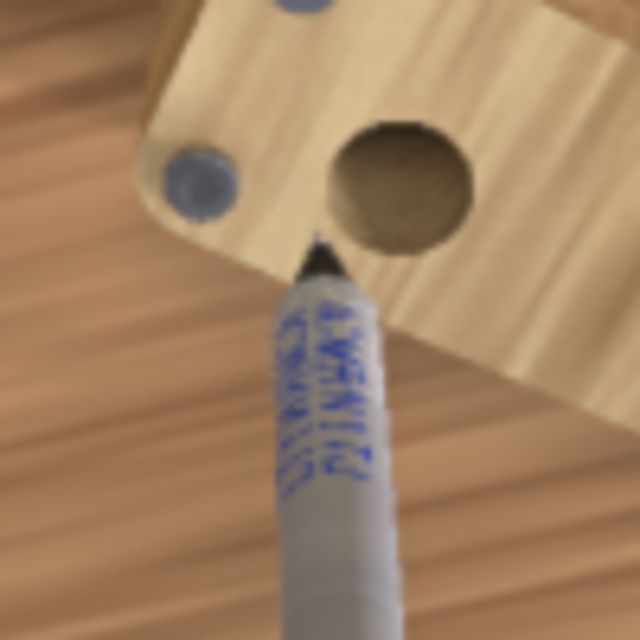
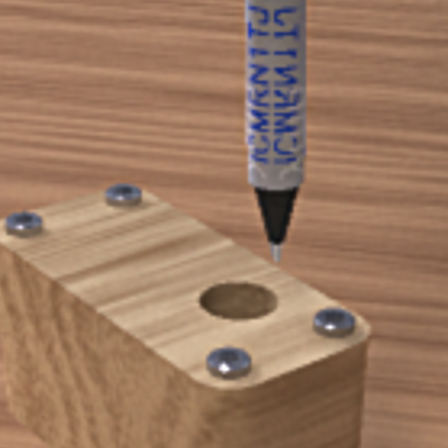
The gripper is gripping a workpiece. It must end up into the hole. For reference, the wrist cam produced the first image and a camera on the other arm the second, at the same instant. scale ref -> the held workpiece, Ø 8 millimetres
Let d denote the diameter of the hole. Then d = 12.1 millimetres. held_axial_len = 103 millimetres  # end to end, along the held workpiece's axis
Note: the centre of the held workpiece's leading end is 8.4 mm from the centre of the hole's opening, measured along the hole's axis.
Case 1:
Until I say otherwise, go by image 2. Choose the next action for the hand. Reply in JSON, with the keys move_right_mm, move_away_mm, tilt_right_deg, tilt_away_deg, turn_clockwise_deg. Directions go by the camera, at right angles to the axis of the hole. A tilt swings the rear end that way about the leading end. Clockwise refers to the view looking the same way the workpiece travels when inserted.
{"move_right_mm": -5.4, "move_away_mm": 3.2, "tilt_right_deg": 2, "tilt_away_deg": -3, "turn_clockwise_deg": 0}

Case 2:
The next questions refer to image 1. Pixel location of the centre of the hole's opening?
[399, 189]

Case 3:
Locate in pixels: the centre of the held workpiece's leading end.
[319, 235]

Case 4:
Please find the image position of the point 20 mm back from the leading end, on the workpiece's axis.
[328, 382]

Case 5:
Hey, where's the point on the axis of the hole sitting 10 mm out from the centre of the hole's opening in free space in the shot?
[399, 253]

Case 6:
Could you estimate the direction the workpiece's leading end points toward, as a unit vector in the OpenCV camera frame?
[-0.05, -0.71, 0.70]

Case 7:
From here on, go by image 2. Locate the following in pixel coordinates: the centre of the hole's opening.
[238, 300]

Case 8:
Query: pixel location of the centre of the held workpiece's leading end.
[276, 260]

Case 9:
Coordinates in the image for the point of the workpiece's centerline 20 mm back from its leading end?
[276, 125]

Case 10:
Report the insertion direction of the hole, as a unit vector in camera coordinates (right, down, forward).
[-0.04, 0.81, 0.59]

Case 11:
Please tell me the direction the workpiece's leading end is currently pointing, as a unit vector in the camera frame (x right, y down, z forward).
[0.00, 0.83, 0.55]

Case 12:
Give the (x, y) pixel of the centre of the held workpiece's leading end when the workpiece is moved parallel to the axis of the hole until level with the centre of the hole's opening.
[274, 312]

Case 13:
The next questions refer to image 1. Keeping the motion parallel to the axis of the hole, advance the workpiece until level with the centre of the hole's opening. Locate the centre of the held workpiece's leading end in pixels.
[322, 182]

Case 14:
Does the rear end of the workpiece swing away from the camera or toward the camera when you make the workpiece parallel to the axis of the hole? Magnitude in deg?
2° toward

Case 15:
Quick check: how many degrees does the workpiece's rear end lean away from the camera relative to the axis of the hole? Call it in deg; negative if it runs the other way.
+2
